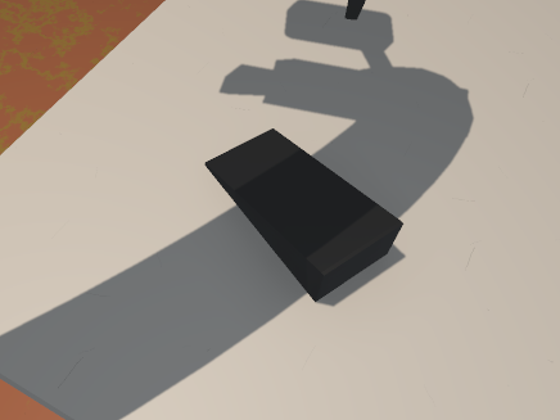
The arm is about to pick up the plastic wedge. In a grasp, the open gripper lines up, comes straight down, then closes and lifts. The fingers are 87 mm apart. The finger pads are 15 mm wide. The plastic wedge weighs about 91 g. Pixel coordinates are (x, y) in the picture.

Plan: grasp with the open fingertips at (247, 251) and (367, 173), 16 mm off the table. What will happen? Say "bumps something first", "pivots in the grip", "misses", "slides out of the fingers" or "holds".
holds
